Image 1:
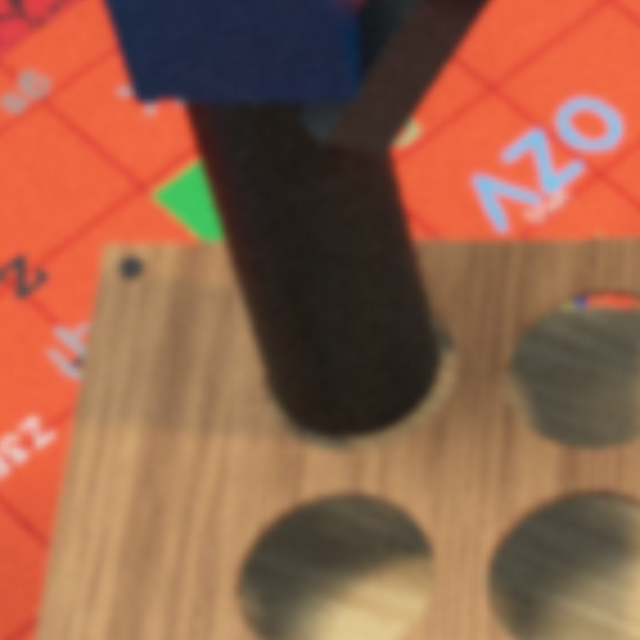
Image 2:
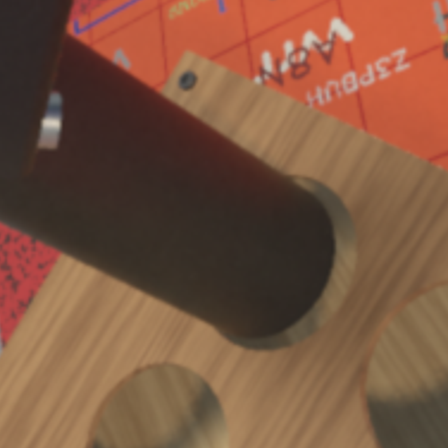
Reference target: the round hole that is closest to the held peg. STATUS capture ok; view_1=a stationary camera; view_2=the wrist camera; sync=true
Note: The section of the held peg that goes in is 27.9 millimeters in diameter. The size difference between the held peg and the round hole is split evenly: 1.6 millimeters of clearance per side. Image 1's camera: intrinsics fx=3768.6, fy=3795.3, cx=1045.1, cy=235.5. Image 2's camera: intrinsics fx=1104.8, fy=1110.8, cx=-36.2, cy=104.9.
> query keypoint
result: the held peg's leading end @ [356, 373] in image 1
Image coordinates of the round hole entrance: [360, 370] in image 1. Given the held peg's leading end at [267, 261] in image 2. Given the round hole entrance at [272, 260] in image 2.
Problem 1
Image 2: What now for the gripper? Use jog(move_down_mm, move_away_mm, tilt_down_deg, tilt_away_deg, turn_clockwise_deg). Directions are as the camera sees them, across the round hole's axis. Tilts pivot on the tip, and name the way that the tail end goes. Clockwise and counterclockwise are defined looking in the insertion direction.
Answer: jog(-0.6, -0.6, 0, 0, 0)
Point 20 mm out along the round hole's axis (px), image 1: [341, 298]
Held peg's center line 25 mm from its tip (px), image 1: [331, 281]
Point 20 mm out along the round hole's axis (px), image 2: [202, 220]
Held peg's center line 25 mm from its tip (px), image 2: [177, 210]
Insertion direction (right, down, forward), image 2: [0.72, 0.40, 0.57]
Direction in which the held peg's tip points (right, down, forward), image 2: [0.72, 0.40, 0.57]
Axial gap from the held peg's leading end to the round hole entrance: 0.2 mm
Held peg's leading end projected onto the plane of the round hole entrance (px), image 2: [268, 262]
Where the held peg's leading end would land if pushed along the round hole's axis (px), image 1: [356, 374]
